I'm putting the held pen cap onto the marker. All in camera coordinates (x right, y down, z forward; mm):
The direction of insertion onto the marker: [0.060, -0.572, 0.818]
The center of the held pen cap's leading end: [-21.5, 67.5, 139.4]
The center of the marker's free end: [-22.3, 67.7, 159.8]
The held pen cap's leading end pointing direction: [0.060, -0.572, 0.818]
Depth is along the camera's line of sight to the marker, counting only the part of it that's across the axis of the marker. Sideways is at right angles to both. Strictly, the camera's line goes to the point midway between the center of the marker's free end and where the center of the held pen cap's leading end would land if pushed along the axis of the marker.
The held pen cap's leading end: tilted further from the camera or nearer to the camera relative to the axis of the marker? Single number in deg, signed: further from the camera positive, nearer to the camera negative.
0.0
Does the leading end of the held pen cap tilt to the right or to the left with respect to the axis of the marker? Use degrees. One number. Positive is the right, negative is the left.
0.0
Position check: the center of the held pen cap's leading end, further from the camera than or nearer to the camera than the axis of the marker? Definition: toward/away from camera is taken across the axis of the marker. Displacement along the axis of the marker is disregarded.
nearer
